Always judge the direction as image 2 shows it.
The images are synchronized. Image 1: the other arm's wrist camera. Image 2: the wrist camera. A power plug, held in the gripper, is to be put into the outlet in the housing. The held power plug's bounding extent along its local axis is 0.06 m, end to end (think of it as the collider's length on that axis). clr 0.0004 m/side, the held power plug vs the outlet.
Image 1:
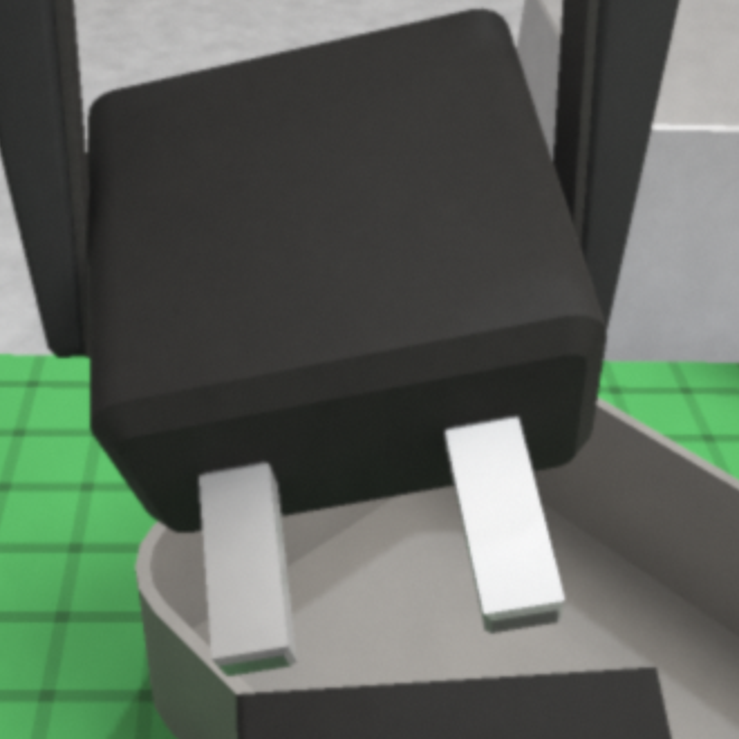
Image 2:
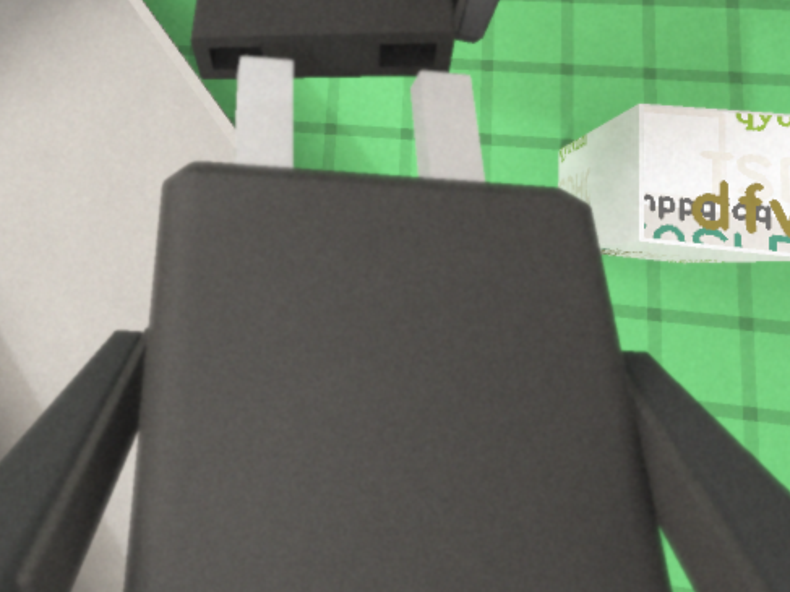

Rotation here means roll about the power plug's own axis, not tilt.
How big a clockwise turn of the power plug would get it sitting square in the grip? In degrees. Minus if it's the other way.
-12.8
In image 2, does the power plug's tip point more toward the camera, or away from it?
away
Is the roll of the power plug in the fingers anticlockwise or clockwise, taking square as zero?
clockwise
